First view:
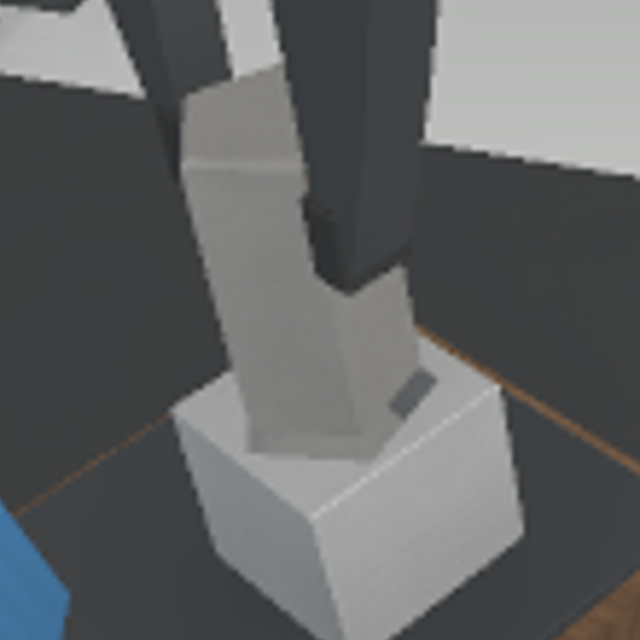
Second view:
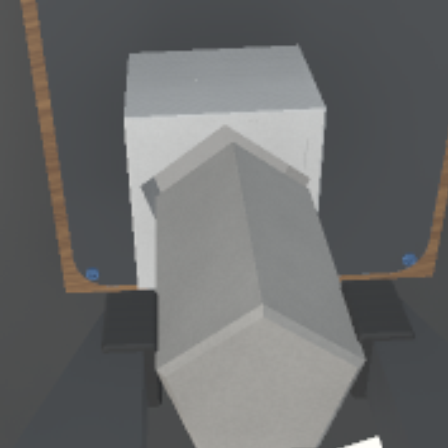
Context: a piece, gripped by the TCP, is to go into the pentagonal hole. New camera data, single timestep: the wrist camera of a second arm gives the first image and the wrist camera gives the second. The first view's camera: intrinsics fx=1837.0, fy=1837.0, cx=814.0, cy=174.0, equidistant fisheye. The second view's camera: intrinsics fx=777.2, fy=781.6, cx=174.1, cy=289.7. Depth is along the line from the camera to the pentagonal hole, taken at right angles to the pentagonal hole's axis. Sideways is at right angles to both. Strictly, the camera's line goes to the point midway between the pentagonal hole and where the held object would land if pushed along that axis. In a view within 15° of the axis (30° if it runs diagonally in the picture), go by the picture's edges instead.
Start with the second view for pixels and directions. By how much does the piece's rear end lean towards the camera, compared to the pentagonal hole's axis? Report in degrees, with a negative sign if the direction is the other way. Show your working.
Tip at (232, 212)
50 mm back along its center line: (254, 357)
If it were straight, that would be at (254, 359)
The difference has a component of 1.1 px nearer to the camera
At about 4.34 px/mm, that's 1.1 / 4.34 = 0.3 mm
Its rear end leans asin(0.3 / 50) = 0° that way
Answer: 0
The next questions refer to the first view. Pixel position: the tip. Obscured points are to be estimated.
(327, 383)
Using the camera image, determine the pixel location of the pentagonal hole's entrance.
(332, 396)
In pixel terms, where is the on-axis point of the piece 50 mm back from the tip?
(275, 159)
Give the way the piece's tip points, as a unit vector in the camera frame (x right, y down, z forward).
[0.01, 0.81, 0.59]
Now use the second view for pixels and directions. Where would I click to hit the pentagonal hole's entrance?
(225, 206)
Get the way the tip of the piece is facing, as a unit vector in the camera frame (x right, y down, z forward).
[-0.02, -0.58, 0.81]
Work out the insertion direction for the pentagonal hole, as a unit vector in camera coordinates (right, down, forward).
[-0.02, -0.59, 0.81]
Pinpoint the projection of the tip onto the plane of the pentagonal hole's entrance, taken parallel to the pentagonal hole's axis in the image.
(231, 207)
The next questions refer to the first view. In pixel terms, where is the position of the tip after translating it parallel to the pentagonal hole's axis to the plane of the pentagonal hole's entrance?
(329, 392)
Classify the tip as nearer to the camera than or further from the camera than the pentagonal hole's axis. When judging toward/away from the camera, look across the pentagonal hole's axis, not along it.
further
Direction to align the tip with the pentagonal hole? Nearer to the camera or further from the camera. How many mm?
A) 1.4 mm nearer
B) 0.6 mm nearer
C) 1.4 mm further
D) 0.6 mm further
A
